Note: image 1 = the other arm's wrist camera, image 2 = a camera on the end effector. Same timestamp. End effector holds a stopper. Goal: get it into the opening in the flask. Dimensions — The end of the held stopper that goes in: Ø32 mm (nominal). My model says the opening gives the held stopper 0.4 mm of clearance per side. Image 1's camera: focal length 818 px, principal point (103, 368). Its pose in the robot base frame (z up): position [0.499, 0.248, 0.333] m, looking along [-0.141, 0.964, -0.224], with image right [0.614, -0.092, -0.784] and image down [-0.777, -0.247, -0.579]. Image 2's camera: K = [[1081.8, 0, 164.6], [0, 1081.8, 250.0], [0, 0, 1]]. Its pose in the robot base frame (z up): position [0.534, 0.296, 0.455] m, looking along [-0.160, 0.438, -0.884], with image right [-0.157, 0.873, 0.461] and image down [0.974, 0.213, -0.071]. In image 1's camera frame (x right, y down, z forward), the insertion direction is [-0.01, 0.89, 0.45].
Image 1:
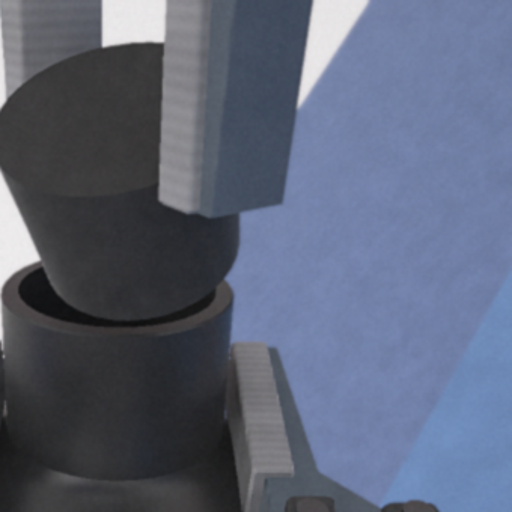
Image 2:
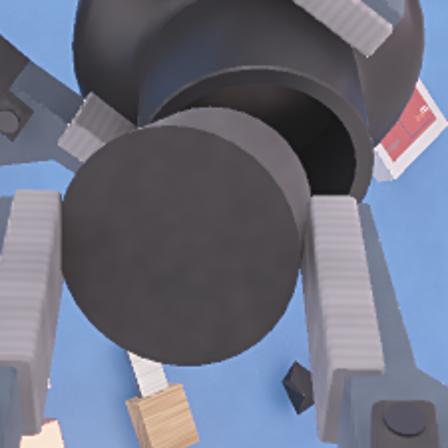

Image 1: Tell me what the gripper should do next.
Tilt the stopper's rear end 10.4 deg right and 24.3 deg farther from the camera, pivoting on its leading end. Move the stopper 3.8 mm left and 5.3 mm farther from the camera. Then push it straight in.

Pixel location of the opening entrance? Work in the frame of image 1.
(117, 287)

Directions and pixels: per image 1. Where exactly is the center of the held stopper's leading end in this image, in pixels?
(141, 247)

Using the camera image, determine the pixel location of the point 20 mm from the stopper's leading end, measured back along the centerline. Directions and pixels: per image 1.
(118, 140)

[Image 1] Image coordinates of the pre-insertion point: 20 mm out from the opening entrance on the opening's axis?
(118, 166)

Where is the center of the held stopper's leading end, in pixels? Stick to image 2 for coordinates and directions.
(213, 204)

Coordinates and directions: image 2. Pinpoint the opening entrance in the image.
(253, 170)

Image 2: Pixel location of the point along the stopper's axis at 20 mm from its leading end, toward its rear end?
(182, 240)

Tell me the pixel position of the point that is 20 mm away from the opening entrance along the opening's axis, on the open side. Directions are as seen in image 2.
(258, 251)

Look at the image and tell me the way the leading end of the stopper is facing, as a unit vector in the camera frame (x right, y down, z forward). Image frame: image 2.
[0.26, -0.29, 0.92]

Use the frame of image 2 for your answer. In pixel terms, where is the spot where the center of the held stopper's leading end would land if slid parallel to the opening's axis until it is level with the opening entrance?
(213, 170)

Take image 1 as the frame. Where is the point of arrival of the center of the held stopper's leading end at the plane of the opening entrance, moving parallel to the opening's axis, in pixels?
(139, 299)
